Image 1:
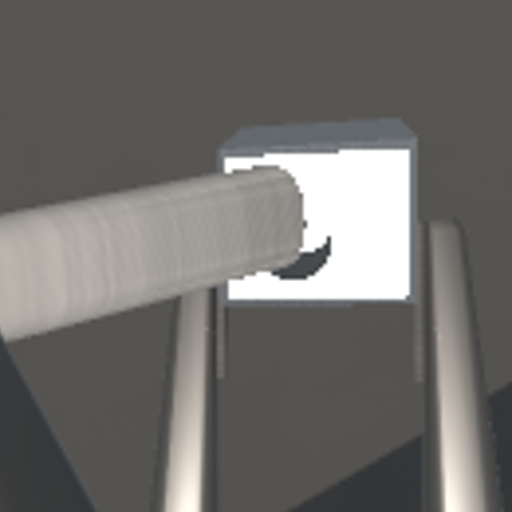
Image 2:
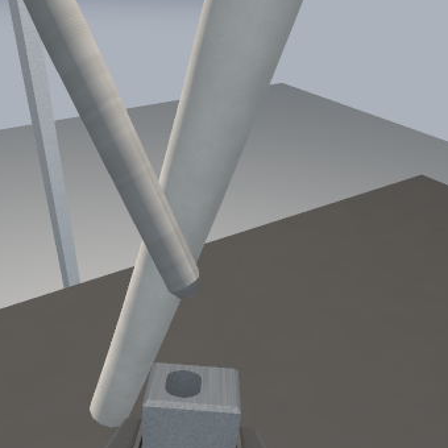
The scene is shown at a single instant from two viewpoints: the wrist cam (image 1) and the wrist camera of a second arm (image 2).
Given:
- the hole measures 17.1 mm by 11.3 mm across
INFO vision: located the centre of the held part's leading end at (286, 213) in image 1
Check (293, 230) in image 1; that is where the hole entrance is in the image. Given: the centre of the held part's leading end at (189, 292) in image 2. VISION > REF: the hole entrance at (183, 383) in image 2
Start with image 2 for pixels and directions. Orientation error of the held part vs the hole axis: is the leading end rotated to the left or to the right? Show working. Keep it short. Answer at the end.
Leading end at (189, 292)
50 mm back along its center line: (95, 96)
If it were straight, that would be at (204, 66)
The difference has a component of 108.7 px to the left
At about 4.42 px/mm, that's 108.7 / 4.42 = 24.6 mm
Its rear end leans asin(24.6 / 50) = 29° that way, so its leading end points to the right
So: right

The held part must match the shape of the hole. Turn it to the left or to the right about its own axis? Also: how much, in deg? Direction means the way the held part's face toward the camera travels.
5° left

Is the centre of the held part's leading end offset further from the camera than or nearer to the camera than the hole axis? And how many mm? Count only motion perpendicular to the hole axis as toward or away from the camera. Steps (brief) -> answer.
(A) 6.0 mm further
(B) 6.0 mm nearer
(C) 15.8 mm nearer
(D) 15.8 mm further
Leading end at (189, 292), hole at (183, 383)
Gap along the axis ≈ 26.9 mm
Pushed straight in, it lands at (183, 374)
Its miss has a component of 9.3 px further from the camera
Scale that way ≈ 1.54 px/mm
Offset = 9.3 / 1.54 = 6.0 mm
So: A

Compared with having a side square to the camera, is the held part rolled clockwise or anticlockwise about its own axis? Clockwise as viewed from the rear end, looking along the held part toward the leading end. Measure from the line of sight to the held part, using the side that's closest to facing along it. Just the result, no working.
clockwise
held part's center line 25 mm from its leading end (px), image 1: (183, 236)
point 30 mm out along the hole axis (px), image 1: (288, 256)
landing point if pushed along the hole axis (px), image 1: (291, 194)
